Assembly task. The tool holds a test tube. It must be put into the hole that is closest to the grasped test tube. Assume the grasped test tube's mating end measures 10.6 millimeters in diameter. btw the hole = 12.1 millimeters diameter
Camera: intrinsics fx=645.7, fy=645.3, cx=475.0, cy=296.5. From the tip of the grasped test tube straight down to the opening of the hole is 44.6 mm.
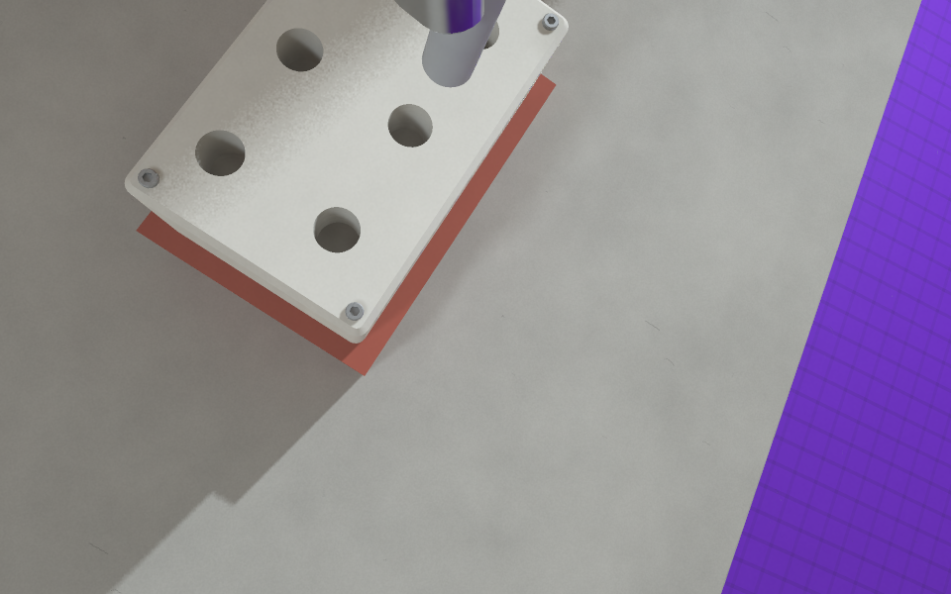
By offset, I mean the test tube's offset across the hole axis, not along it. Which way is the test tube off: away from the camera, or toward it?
toward

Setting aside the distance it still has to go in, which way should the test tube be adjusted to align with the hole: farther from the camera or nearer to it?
Farther

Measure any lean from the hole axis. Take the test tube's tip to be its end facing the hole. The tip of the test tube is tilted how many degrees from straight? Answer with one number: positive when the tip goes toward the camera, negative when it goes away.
+5°

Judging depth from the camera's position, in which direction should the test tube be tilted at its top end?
Toward the camera's position

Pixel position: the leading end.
[446, 65]

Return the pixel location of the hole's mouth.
[410, 125]

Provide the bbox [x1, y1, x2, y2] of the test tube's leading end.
[423, 44, 469, 87]

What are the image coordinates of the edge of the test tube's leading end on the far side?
[452, 45]

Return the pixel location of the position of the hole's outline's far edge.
[416, 105]

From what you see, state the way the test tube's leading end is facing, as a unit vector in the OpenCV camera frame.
[-0.24, 0.19, 0.95]

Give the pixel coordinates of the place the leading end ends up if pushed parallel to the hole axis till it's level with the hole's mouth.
[423, 141]

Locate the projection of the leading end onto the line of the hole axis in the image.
[429, 43]
